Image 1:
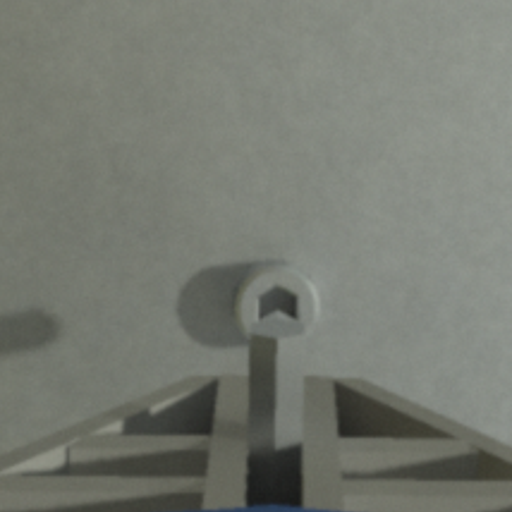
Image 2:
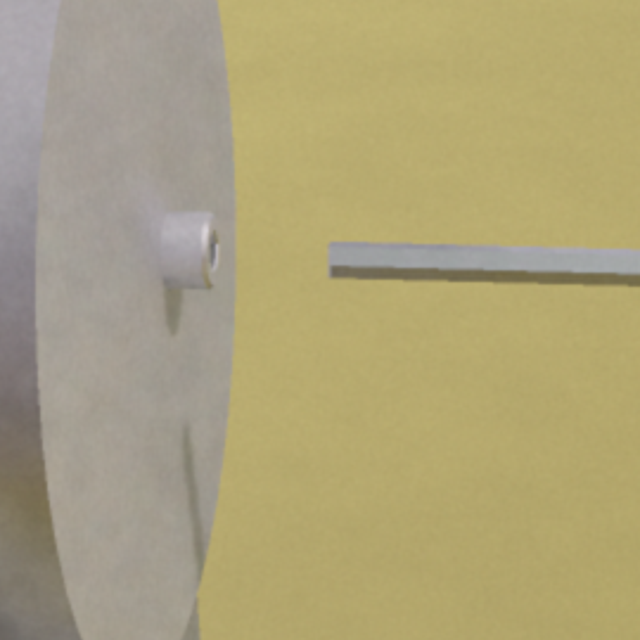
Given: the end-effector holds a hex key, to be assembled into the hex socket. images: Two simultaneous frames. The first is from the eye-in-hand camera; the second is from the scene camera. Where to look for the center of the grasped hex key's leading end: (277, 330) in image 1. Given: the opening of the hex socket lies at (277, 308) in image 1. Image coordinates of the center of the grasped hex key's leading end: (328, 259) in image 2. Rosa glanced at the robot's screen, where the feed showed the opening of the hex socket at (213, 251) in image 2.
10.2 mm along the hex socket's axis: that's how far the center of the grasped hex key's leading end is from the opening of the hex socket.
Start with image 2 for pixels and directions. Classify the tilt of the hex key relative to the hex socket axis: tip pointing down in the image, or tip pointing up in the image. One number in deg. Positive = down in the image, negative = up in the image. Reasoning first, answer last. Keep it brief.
Tip at (328, 259)
20 mm back along its center line: (554, 265)
If it were straight, that would be at (554, 261)
The difference has a component of 4.3 px down in the image
At about 11.35 px/mm, that's 4.3 / 11.35 = 0.4 mm
Its tail end leans asin(0.4 / 20) = 1° that way, so its tip points up in the image
So: -1
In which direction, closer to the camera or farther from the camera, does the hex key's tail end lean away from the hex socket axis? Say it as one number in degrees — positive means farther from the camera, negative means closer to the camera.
10
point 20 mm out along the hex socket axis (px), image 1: (296, 353)
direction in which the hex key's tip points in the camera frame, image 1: [-0.04, -0.21, 0.98]
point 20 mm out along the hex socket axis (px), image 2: (437, 252)
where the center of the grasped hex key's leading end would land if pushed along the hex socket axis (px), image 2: (214, 258)
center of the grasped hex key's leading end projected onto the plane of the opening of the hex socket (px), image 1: (268, 309)
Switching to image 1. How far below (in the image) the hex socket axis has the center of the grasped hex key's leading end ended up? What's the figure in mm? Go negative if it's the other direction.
0.0
